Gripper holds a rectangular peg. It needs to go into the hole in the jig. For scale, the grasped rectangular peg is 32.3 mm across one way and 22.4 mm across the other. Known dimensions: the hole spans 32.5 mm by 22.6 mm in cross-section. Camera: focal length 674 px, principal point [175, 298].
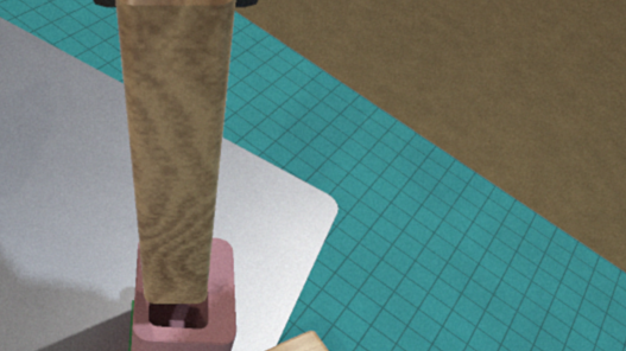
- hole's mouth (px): [178, 292]
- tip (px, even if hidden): [175, 264]
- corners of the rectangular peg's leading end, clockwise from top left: [148, 229], [202, 229], [203, 301], [147, 301]
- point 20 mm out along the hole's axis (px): [183, 260]
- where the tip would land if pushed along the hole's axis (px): [172, 291]

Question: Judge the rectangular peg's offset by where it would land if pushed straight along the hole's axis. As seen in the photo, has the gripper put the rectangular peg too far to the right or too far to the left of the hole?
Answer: It has put it too far to the left.

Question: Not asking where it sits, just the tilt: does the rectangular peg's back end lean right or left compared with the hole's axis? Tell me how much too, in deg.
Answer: left, 3.6 deg

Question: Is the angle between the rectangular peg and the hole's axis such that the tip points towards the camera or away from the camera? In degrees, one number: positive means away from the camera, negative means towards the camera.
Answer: 10.0
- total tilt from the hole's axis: 10.6 deg
